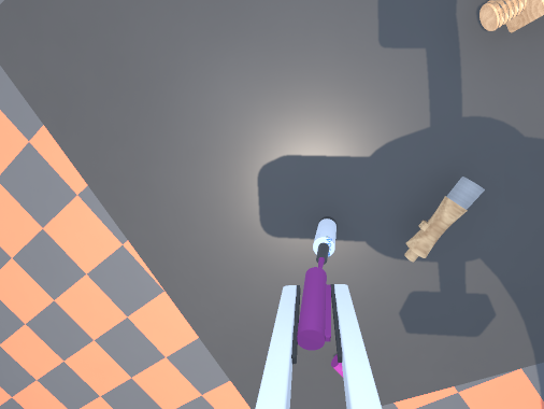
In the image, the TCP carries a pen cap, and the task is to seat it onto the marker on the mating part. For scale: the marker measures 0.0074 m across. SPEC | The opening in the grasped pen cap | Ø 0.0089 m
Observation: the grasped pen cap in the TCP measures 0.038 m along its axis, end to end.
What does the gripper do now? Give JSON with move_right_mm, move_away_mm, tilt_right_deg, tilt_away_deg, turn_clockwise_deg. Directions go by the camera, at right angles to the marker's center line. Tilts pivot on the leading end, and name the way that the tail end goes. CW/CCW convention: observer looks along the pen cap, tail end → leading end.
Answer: {"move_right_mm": 1.5, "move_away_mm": -0.7, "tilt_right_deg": -4, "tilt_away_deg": -6, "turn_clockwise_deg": 0}
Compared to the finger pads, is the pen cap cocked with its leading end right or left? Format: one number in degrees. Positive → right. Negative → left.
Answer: 4
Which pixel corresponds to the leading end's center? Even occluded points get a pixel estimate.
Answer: (316, 275)
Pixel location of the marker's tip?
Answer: (320, 269)
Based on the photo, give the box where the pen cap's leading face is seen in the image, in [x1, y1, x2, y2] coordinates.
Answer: [305, 266, 326, 283]
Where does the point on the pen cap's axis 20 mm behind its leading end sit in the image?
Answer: (313, 304)
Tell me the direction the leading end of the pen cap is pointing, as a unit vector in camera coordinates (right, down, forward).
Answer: [0.06, -0.36, 0.93]
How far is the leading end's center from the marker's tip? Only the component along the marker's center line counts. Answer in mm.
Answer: 5.6 mm
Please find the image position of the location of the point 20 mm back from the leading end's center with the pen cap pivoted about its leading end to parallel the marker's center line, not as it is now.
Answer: (311, 300)
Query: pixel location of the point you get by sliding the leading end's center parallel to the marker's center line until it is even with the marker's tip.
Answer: (317, 269)
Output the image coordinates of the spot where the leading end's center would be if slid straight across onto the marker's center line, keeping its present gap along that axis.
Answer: (319, 274)
